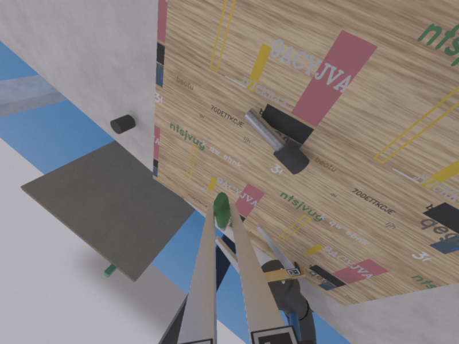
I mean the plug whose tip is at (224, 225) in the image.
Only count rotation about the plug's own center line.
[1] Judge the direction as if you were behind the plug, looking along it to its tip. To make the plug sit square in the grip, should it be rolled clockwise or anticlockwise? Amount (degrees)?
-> Anticlockwise, 32 deg
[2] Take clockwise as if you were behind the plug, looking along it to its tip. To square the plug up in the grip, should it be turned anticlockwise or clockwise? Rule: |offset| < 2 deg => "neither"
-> Anticlockwise
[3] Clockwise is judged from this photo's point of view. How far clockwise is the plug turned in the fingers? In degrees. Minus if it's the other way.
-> 32
